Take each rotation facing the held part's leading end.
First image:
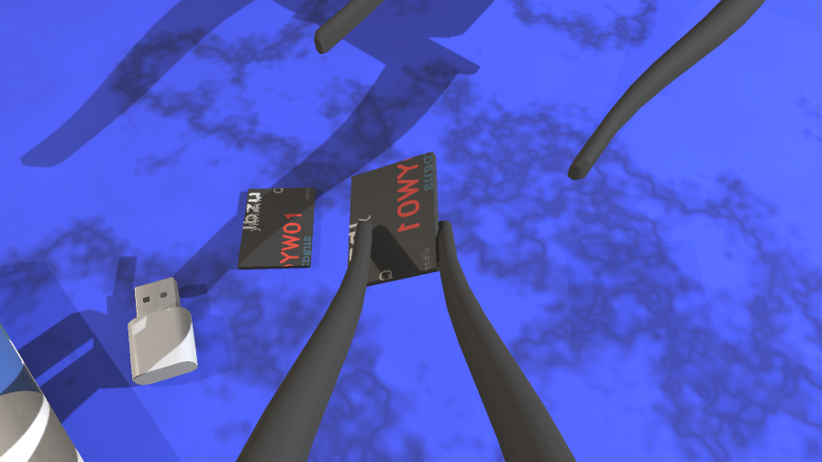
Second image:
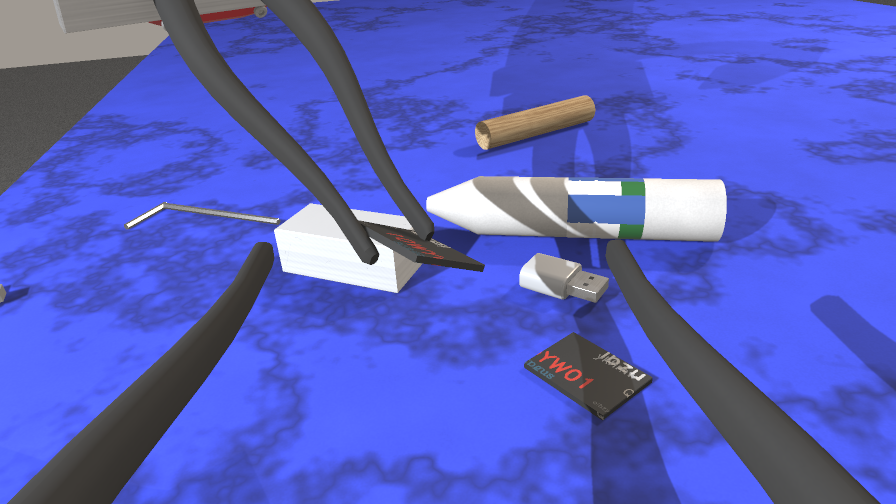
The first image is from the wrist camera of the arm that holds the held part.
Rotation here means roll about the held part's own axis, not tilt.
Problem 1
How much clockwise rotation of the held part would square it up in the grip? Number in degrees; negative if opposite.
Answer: -28

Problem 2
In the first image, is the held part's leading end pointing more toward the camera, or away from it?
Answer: away
